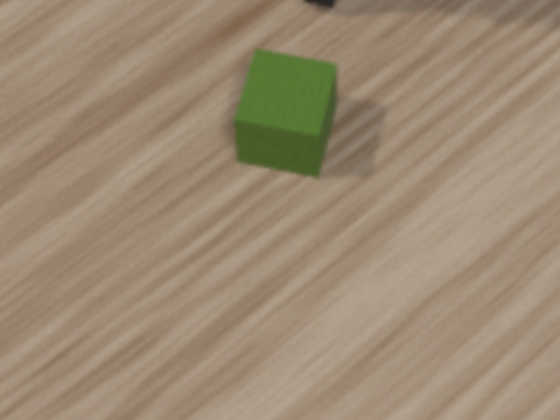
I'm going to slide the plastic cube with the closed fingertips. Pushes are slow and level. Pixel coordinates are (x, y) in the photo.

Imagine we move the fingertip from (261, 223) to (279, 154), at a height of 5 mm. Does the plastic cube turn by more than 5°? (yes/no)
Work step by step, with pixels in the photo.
In the photo, it goes mostly up.
The center of mass is at (286, 113). Projected to the push's height, it's at (287, 126).
The push's line passes through the center of mass.
Pushing up, through the center of mass, slides it with almost no turn.
Answer: no
